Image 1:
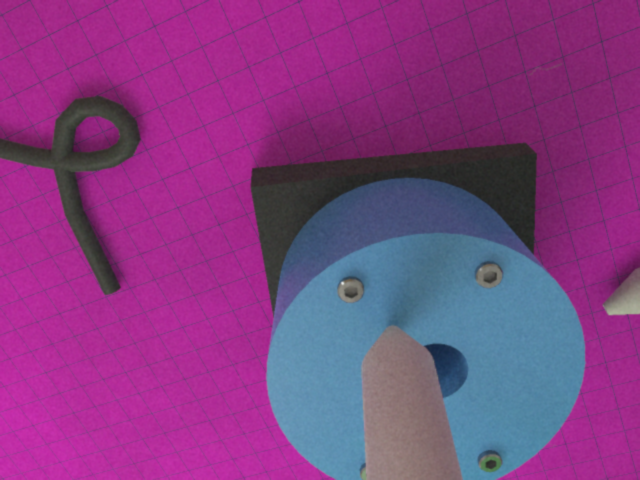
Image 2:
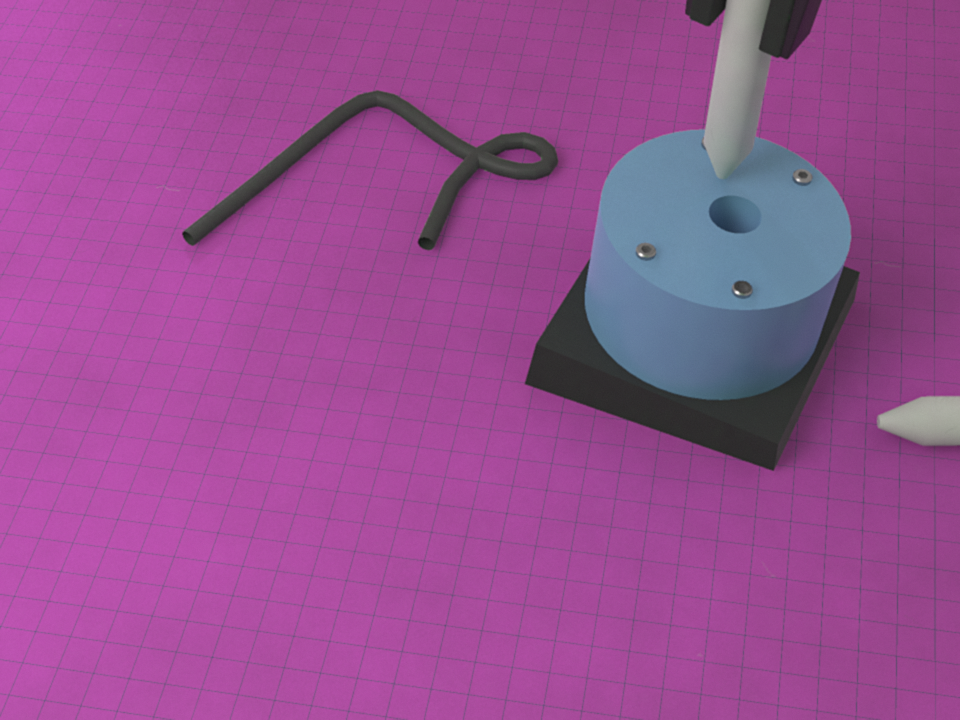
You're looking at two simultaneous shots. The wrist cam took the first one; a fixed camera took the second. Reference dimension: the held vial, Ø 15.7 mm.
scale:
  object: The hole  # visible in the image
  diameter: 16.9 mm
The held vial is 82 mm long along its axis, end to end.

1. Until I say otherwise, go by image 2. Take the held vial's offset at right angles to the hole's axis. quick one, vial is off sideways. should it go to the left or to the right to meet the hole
to the right
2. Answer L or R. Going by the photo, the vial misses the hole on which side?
L
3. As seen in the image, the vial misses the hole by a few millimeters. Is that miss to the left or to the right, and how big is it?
To the left, 6.9 mm
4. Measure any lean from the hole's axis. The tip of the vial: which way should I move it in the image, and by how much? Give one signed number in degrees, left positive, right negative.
2°
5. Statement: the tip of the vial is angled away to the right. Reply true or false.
true
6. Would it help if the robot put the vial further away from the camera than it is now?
No
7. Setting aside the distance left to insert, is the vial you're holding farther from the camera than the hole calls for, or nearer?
Farther
